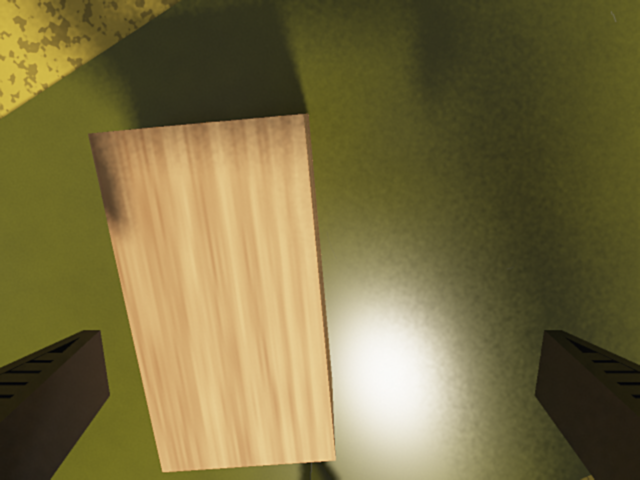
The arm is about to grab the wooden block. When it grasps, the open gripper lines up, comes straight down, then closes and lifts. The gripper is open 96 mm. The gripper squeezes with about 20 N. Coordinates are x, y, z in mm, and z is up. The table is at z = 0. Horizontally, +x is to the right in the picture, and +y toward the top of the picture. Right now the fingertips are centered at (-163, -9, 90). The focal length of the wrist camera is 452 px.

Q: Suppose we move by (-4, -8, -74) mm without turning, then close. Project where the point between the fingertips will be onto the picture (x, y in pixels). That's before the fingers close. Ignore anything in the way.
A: (312, 278)

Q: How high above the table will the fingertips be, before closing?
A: 16 mm

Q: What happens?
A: A finger hits the wooden block on the way in.

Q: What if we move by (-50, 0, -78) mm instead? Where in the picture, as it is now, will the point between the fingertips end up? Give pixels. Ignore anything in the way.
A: (193, 255)

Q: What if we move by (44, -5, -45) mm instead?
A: (459, 302)

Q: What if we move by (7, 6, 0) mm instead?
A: (355, 338)
